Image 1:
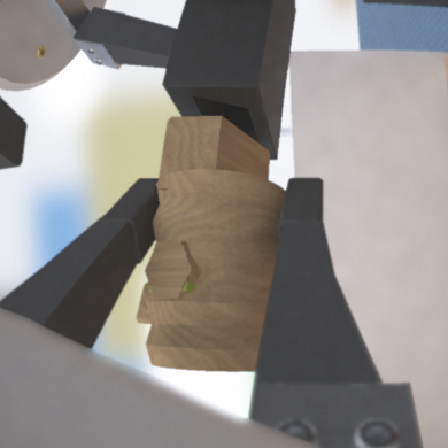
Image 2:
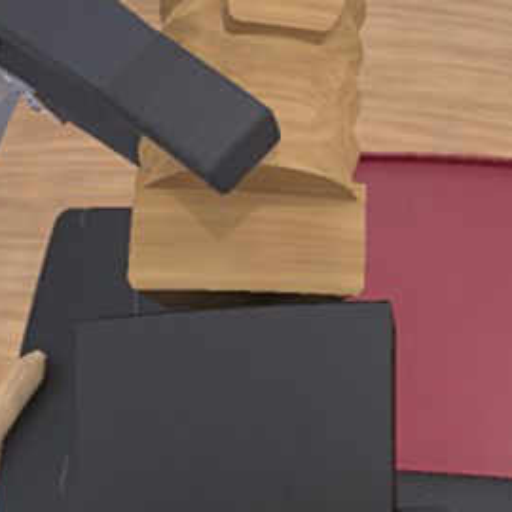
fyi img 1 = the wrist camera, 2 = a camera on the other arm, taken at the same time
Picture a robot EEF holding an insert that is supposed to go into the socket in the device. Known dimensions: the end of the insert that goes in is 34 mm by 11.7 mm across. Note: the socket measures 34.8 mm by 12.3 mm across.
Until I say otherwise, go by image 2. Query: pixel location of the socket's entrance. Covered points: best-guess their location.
(247,320)

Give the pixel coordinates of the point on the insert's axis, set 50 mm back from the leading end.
(262,17)

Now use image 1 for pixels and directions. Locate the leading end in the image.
(228,138)

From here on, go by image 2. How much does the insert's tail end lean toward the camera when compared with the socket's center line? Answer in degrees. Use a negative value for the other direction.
-3

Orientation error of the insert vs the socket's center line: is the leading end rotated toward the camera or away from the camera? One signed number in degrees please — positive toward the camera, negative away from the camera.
+3

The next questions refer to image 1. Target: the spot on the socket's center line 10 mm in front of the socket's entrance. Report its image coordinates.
(226,165)

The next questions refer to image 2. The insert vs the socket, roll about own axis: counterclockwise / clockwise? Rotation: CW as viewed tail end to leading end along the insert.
counterclockwise

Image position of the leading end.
(241,300)

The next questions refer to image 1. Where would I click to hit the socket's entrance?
(231,129)

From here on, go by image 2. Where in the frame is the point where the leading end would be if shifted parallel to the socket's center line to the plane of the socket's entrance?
(241,320)

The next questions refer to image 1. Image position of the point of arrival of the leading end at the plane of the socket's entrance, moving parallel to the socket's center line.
(230,127)

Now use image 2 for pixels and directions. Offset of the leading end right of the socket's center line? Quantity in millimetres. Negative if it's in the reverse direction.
-1
